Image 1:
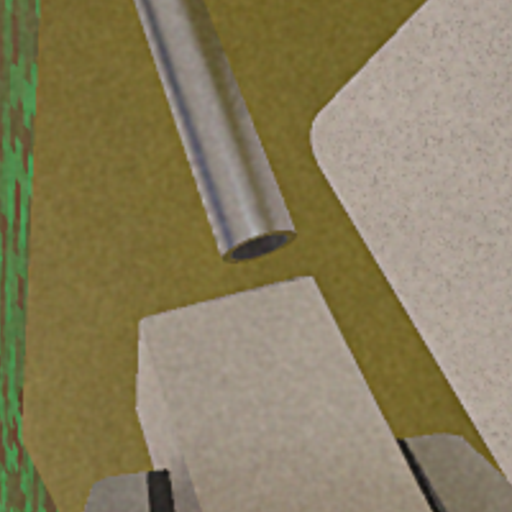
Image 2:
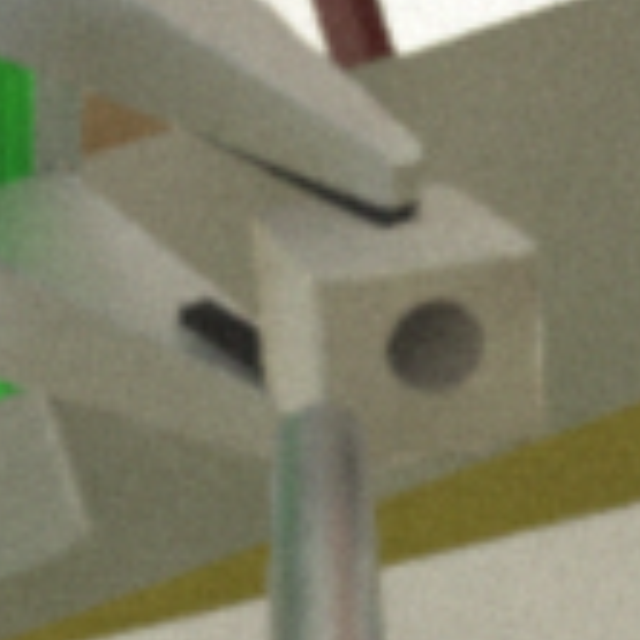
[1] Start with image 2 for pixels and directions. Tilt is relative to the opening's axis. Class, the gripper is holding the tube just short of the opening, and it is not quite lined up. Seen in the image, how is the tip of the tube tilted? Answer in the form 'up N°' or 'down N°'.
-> up 2°
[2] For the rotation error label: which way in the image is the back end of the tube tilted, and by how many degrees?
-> Left, 13°
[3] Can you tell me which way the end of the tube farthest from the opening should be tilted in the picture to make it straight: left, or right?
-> Right
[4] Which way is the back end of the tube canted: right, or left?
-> It's canted left.
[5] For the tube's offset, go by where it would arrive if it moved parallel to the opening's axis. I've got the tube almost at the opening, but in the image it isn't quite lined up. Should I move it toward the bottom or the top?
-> top
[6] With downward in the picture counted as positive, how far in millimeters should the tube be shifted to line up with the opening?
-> -8 mm
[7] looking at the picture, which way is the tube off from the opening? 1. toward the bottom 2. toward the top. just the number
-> 1
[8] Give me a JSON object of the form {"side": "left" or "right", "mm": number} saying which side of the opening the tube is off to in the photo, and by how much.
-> {"side": "left", "mm": 11}
